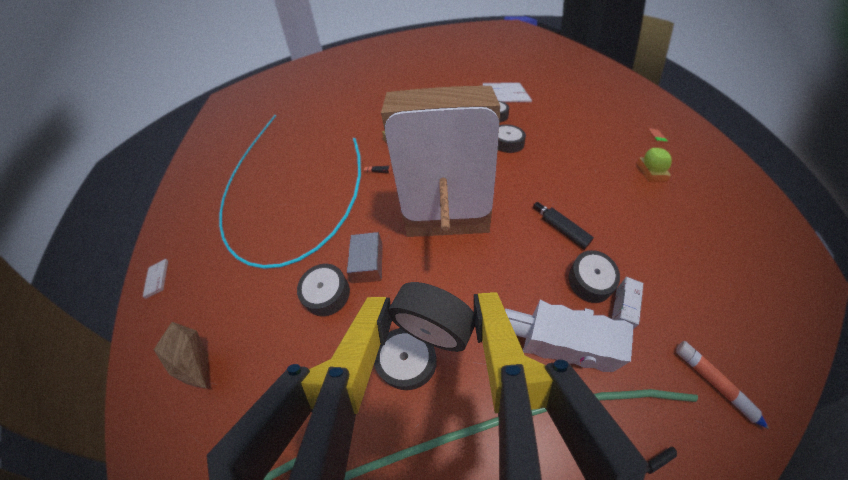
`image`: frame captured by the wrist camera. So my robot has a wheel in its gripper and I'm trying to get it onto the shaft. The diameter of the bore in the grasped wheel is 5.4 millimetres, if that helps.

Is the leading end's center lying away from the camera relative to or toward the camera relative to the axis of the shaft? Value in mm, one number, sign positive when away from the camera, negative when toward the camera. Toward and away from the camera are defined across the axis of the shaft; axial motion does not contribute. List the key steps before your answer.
Leading end at (438, 305), shaft at (445, 228)
Gap along the axis ≈ 51.6 mm
Pushed straight on, it lands at (436, 222)
Its miss has a component of 6.5 px toward the camera
Scale that way ≈ 1.14 px/mm
Offset = 6.5 / 1.14 = 5.7 mm
Answer: -5.7
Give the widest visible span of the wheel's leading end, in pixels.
83 px
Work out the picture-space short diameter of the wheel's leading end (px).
31 px
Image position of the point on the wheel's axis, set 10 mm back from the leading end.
(429, 323)
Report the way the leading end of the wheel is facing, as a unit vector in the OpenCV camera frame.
[0.43, -0.74, 0.52]
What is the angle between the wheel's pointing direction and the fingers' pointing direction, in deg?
43 deg
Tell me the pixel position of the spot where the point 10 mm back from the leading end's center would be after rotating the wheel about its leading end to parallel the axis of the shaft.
(438, 325)
